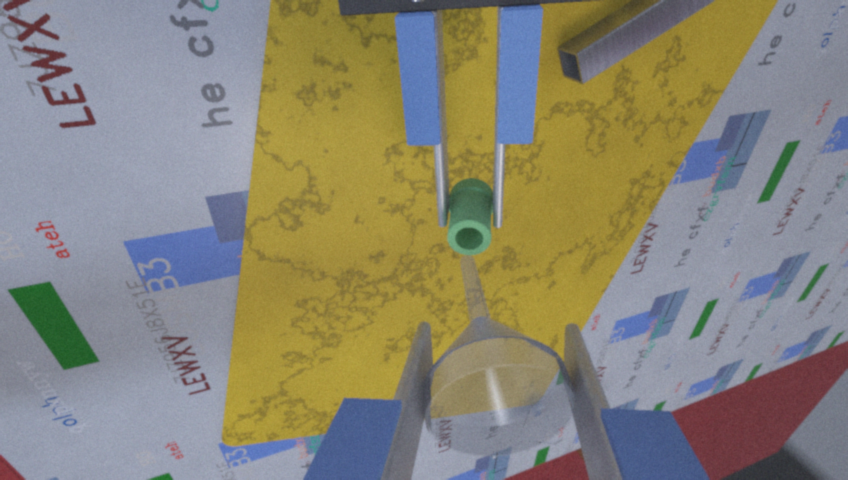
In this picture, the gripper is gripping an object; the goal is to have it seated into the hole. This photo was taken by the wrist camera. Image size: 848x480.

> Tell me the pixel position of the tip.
[467, 260]
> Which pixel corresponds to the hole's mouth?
[469, 238]
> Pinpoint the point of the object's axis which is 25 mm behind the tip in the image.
[475, 299]
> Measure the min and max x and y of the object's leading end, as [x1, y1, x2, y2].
[460, 255, 474, 266]
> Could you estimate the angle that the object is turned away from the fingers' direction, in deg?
20.7
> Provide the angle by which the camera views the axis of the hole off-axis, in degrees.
36.8
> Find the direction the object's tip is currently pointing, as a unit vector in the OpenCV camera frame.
[-0.05, -0.56, 0.82]
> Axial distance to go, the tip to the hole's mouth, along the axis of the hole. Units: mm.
20.6 mm
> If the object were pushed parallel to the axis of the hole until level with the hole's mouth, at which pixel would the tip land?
[468, 232]
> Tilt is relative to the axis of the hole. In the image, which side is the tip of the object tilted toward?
Left
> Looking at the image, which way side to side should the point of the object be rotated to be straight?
Right
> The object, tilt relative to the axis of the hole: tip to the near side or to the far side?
far side
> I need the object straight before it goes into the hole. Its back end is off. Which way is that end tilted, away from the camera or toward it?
Toward the camera.
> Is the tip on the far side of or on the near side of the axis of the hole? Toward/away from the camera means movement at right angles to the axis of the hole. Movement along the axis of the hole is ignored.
near side
